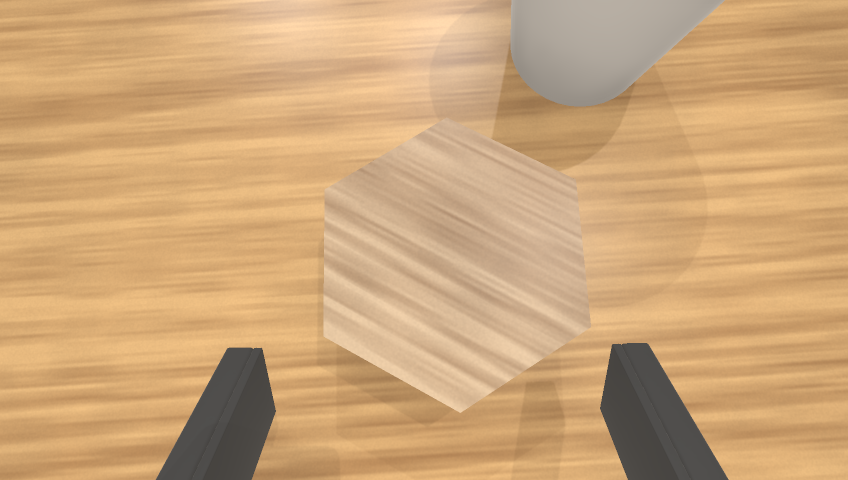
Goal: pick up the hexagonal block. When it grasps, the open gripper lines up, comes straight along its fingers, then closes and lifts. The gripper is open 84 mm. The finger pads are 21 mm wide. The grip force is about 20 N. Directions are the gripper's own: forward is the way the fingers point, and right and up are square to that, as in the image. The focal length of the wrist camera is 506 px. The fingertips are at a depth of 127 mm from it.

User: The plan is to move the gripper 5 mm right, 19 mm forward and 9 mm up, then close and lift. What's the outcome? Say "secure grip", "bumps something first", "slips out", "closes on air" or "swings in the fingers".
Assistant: secure grip

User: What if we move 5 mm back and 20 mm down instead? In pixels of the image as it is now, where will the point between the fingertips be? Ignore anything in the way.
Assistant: [439, 450]

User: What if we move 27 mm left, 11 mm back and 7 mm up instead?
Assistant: [317, 391]

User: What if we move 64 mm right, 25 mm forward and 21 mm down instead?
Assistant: [641, 371]
